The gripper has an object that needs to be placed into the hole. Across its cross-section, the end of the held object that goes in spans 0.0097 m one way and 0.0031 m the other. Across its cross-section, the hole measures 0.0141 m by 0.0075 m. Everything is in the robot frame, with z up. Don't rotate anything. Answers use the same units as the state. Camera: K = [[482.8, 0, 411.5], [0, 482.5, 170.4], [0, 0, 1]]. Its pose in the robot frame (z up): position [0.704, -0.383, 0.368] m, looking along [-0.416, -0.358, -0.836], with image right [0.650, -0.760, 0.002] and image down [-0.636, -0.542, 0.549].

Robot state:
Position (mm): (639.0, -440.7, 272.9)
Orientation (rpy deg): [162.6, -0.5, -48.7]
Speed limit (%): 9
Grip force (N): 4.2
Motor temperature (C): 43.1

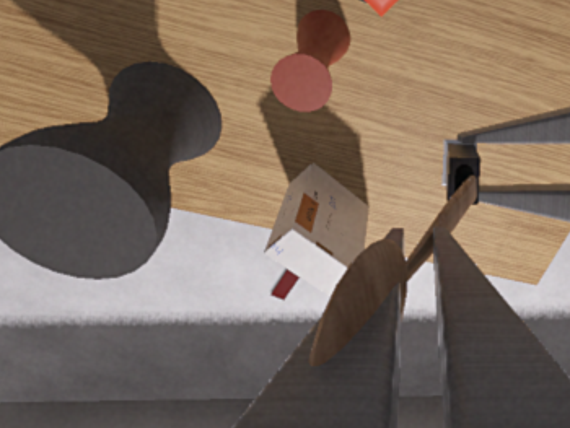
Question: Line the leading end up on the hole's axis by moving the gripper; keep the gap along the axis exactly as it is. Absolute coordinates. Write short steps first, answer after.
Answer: Now at (639.0, -440.7, 272.9)
Move by (-2.3, 2.8, -0.2)
x: 639.0 - 2.3 = 636.7
y: -440.7 + 2.8 = -437.9
z: 272.9 - 0.2 = 272.7
Final answer: (636.7, -437.9, 272.7)
